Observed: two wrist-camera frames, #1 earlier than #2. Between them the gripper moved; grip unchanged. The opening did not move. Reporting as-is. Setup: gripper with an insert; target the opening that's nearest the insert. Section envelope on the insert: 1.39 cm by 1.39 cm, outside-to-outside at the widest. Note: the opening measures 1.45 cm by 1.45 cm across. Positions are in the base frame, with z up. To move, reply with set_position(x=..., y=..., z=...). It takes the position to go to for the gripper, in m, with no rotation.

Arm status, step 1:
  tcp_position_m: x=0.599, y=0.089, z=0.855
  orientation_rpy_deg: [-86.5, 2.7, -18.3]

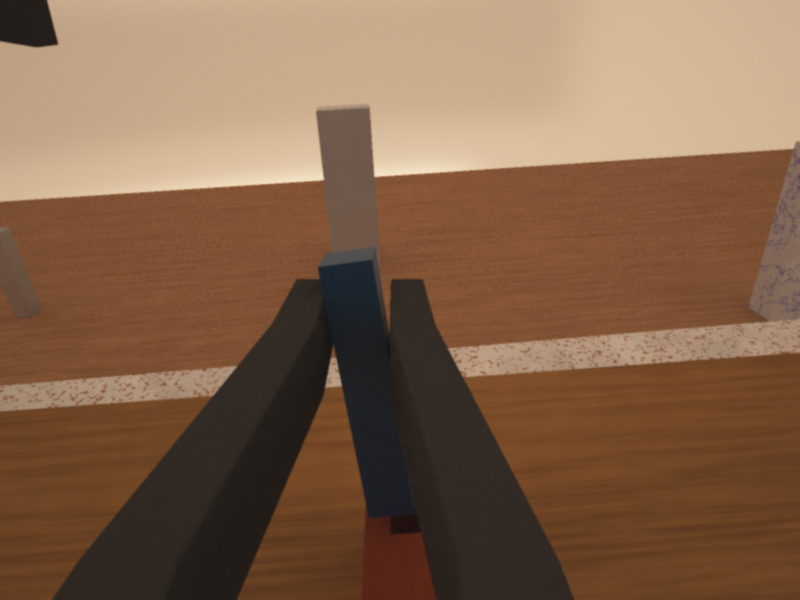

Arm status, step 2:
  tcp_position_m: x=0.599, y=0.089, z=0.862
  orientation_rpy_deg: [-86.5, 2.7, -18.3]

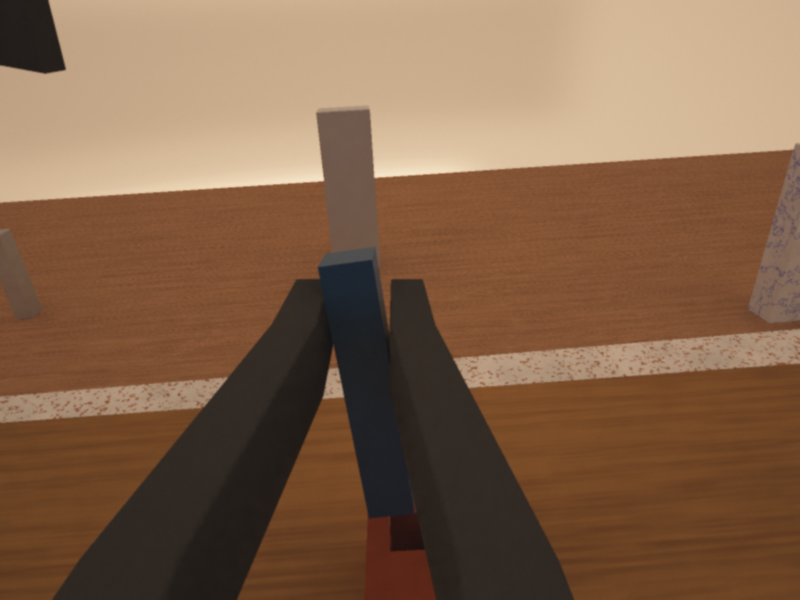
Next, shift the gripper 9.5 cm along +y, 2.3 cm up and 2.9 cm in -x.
set_position(x=0.570, y=0.184, z=0.885)
